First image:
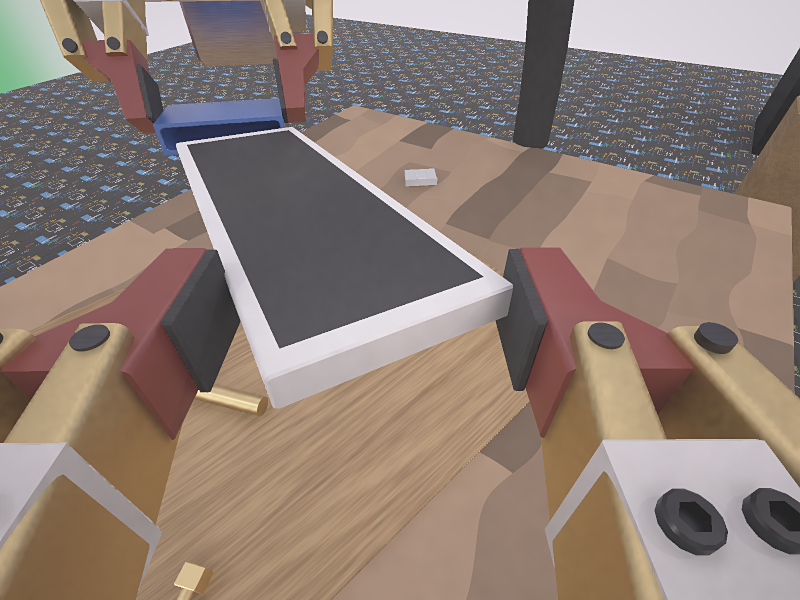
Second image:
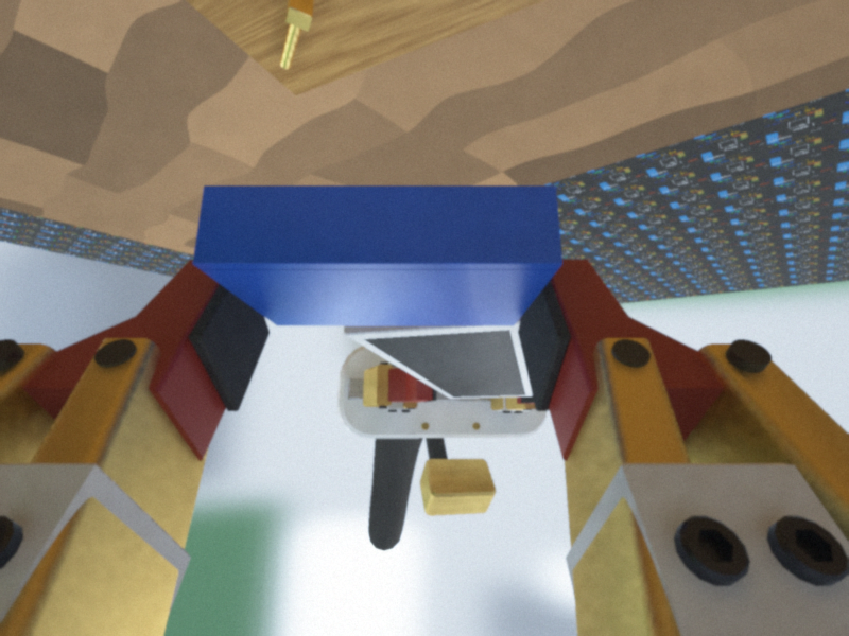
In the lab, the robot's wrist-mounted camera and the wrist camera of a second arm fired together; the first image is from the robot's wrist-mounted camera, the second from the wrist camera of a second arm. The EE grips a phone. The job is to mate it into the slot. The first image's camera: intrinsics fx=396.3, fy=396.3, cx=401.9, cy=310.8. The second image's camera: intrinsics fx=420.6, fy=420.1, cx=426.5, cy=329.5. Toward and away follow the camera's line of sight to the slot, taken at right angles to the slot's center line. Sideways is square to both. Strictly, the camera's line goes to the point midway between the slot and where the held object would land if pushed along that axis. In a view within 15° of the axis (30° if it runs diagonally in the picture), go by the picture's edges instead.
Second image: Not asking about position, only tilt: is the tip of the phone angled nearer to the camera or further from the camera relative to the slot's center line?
Further

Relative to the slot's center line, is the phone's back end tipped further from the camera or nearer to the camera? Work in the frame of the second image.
Nearer

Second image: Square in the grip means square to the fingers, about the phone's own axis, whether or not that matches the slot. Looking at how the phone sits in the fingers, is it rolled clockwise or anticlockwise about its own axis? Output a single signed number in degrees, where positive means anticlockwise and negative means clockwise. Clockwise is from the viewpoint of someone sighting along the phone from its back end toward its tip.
1

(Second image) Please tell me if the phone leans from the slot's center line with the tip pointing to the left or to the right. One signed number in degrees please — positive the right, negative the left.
-14
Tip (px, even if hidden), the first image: (239, 143)
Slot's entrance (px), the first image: (223, 135)
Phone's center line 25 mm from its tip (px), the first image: (254, 160)
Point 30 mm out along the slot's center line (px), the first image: (217, 159)
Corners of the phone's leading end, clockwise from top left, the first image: (176, 144), (292, 127), (295, 143), (182, 161)
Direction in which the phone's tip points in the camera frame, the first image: [-0.49, -0.53, 0.69]
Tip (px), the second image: (428, 315)
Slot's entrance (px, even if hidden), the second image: (395, 299)
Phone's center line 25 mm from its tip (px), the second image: (449, 340)
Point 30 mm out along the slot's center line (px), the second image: (403, 332)
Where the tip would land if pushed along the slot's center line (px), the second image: (429, 298)
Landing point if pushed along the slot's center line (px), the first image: (241, 134)

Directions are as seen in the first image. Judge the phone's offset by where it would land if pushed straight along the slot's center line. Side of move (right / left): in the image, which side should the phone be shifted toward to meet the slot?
Left

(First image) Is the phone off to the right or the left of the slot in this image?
The right
